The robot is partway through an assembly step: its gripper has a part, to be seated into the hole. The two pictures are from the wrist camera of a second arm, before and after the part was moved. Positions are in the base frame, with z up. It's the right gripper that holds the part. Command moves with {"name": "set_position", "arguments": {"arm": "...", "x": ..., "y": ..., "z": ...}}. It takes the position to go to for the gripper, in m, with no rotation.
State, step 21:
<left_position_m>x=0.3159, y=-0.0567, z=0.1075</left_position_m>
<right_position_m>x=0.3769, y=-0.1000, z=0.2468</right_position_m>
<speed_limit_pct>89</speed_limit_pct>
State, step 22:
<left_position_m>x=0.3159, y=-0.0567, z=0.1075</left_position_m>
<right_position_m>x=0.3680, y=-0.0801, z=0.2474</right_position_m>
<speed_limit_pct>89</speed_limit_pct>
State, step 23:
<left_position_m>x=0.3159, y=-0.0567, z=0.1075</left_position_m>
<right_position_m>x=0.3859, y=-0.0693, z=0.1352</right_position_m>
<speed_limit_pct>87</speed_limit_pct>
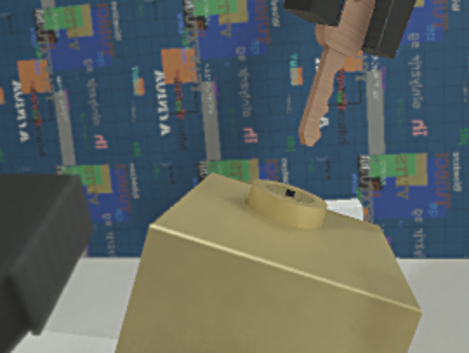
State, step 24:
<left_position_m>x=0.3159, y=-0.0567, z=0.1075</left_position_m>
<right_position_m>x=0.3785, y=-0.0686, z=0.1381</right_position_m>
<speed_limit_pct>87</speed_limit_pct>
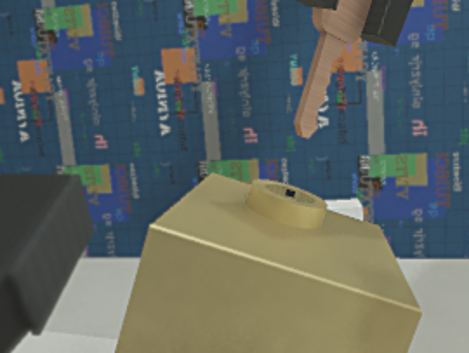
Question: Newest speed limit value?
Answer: 87%
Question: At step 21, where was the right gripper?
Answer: x=0.3769, y=-0.1000, z=0.2468
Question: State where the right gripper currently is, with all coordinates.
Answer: x=0.3785, y=-0.0686, z=0.1381
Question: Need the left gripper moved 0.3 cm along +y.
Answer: {"name": "set_position", "arguments": {"arm": "left", "x": 0.3159, "y": -0.0537, "z": 0.1075}}
